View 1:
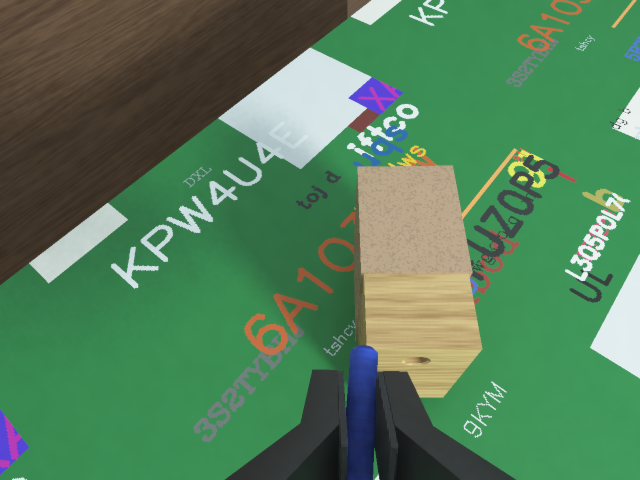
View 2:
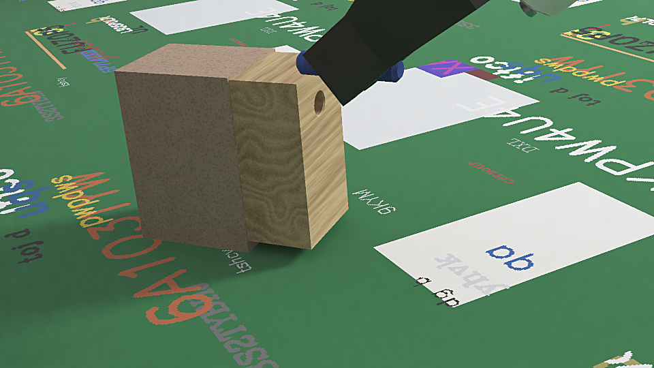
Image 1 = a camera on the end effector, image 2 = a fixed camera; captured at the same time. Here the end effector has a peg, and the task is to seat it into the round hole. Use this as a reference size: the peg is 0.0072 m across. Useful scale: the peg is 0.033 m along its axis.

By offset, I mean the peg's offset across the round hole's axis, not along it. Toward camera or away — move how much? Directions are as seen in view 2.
21.6 mm away from the camera.
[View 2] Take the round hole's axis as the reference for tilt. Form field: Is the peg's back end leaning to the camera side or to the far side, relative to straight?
The back end leans 5.0° to the camera side.
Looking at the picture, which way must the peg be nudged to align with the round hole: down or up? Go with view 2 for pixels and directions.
Down
